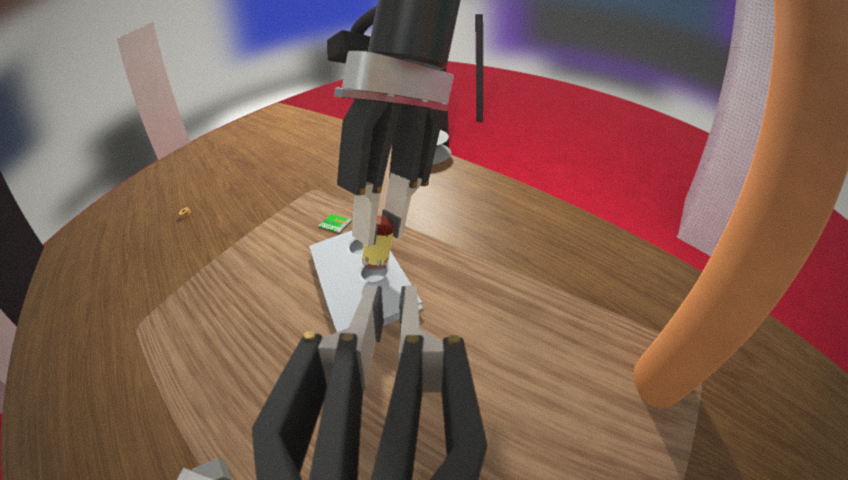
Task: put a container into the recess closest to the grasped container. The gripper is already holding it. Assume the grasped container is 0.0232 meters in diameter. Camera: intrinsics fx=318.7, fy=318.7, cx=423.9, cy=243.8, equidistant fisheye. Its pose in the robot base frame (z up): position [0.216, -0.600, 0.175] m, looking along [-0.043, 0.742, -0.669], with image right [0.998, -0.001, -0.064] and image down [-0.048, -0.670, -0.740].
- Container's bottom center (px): (374, 264)
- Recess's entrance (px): (374, 270)
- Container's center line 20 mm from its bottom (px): (377, 244)
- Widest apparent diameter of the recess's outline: 27 px
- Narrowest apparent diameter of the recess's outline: 19 px
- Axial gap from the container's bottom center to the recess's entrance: 10.6 mm
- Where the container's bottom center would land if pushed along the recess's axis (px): (376, 272)
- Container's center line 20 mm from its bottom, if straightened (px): (370, 247)

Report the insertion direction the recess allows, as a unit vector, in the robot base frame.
[0.00, 0.00, -1.00]

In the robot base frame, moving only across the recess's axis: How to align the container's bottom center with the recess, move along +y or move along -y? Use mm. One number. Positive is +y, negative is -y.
2.3

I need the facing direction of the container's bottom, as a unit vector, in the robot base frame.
[-0.25, -0.27, -0.93]

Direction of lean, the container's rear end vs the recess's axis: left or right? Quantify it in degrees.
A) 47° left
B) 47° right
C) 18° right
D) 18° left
C

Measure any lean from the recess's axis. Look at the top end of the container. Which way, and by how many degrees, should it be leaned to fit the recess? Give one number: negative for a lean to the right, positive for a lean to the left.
+18°

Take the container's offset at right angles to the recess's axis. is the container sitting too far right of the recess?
yes

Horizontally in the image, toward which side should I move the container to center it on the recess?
The left.

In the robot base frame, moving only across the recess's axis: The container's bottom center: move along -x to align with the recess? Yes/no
Yes

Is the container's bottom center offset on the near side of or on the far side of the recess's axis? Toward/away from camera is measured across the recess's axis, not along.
Near side

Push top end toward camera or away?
toward
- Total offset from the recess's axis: 3.5 mm
